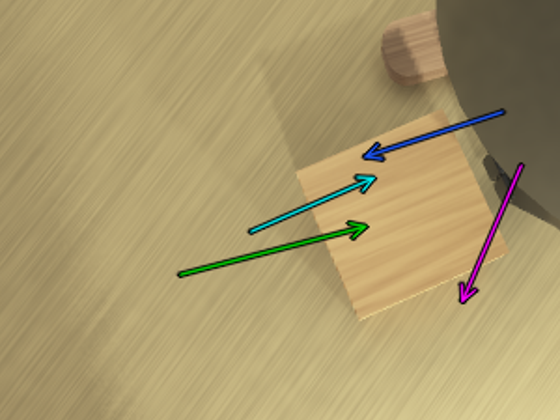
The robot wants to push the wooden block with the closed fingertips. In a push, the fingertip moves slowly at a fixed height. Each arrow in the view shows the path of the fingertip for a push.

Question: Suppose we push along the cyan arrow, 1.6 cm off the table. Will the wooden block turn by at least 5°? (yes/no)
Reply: yes
